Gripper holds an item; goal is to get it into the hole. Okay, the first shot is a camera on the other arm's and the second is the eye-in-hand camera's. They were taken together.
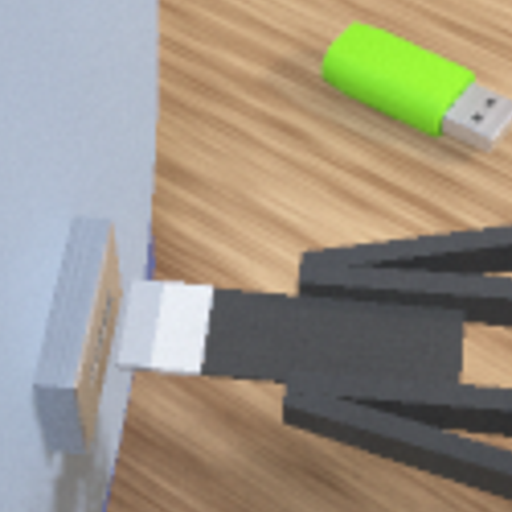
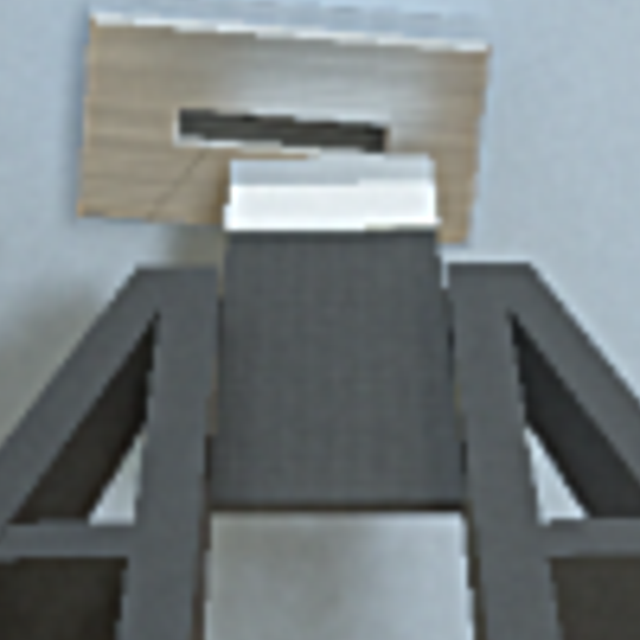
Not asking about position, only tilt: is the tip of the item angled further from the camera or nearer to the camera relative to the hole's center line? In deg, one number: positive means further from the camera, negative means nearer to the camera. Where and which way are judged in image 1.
0.0
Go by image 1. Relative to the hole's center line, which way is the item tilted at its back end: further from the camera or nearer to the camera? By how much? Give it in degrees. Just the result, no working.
0.0 deg
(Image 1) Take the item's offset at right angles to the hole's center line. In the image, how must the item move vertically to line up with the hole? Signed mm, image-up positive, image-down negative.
-1.9 mm
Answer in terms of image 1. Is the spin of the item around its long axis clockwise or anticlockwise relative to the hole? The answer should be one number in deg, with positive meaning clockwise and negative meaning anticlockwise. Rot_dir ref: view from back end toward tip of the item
-5.7
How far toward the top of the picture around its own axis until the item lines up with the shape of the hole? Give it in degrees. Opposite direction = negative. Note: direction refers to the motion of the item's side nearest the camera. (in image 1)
5.7
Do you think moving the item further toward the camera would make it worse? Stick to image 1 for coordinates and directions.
No
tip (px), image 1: (125, 323)
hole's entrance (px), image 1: (101, 337)
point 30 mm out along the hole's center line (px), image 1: (350, 361)
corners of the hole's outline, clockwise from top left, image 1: (109, 290), (111, 300), (92, 385), (91, 376)
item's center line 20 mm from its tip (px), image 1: (288, 338)
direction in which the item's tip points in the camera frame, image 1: [-0.99, -0.10, 0.08]
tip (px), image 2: (331, 166)
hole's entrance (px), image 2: (282, 134)
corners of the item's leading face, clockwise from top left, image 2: (232, 159), (430, 156), (430, 173), (232, 175)
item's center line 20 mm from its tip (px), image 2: (333, 311)
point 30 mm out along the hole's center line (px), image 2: (275, 356)
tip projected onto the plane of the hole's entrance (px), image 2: (330, 151)
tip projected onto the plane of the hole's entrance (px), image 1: (106, 321)
